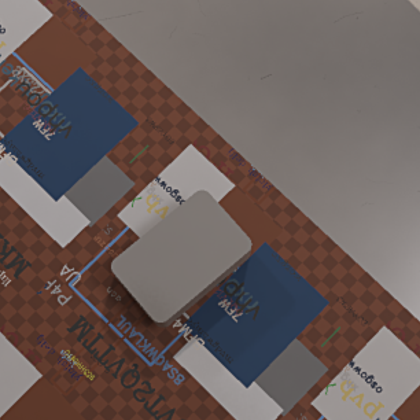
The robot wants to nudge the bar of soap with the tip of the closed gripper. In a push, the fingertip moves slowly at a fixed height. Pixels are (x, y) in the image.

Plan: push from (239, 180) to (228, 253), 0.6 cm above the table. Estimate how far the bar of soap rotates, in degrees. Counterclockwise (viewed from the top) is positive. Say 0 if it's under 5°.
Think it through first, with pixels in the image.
In the image, it goes mostly down.
The center of mass is at (182, 259).
The push's line passes right of the center of mass.
Pushing down, right of the center of mass, turns it clockwise.
Answer: -24
